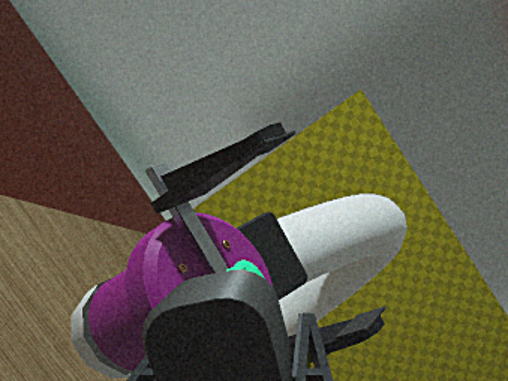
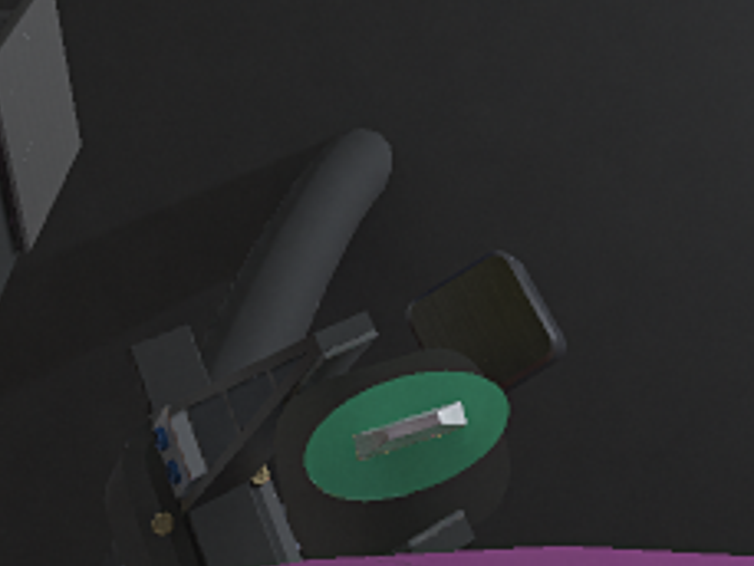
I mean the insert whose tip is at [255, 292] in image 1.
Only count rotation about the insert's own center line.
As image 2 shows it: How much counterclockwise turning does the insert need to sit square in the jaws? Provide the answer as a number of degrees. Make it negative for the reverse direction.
11

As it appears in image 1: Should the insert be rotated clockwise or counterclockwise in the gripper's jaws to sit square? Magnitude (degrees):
clockwise, 11°

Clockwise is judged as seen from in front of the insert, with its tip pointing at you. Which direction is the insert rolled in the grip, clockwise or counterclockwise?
clockwise
